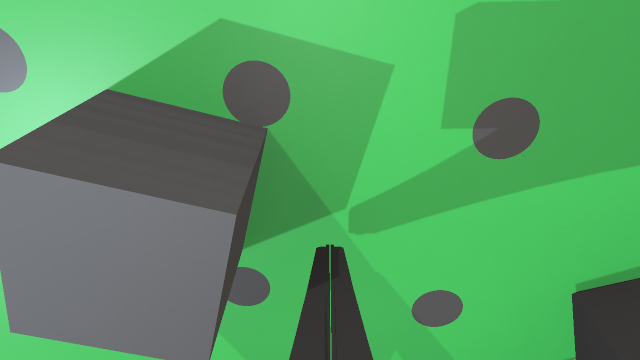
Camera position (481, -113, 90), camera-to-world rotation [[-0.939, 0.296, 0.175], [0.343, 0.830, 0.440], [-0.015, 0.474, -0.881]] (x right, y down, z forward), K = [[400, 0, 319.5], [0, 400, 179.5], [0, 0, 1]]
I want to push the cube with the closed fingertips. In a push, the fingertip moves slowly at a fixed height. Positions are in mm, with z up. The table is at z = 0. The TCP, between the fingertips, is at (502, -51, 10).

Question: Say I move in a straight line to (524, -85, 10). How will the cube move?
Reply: It slides, and turns counterclockwise by about 25° (seen from above).
